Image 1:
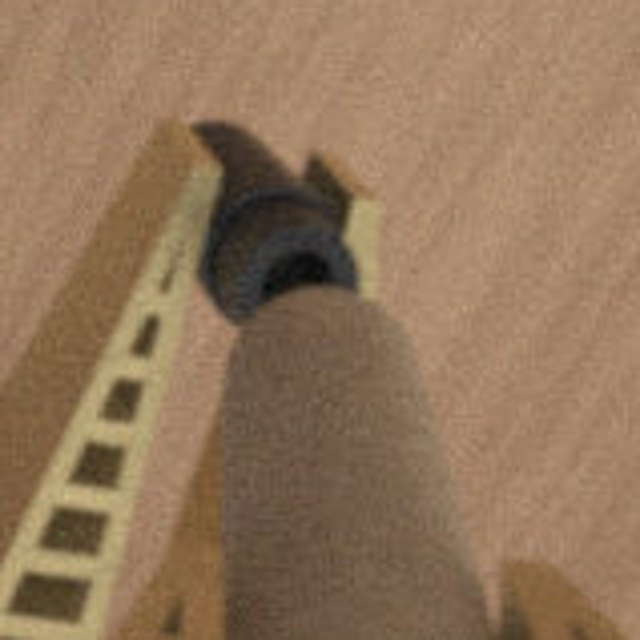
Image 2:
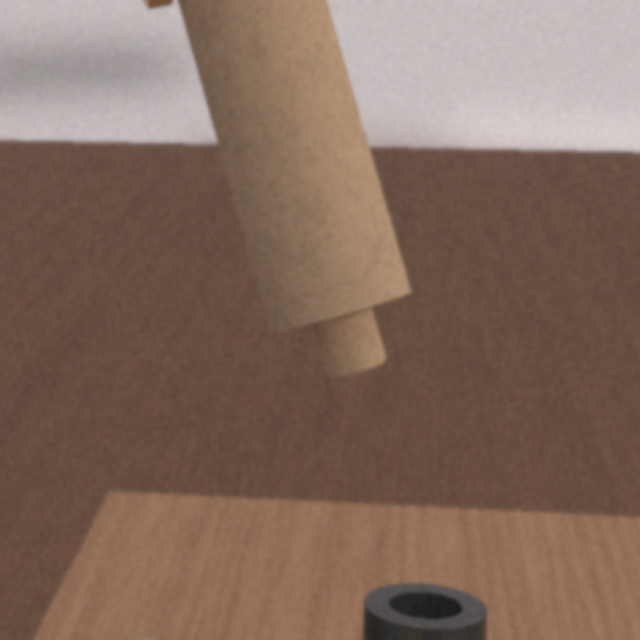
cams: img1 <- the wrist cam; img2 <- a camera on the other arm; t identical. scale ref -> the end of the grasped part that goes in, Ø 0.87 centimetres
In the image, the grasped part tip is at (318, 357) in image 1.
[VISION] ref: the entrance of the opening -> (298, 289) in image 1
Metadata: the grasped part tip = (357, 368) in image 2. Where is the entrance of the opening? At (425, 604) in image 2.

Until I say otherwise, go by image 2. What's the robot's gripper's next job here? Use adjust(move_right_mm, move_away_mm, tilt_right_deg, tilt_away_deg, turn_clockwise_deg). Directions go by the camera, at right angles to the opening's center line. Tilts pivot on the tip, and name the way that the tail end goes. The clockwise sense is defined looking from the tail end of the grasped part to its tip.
adjust(10.7, -2.9, 18, 2, 0)
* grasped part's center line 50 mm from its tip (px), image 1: (349, 591)
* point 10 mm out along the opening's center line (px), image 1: (327, 322)
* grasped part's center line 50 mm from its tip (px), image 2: (261, 34)
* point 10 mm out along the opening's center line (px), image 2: (427, 530)
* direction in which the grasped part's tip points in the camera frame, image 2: [0.27, 0.96, -0.04]
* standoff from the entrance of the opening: 31.2 mm
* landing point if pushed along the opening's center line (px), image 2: (348, 591)
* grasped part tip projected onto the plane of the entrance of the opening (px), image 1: (231, 248)
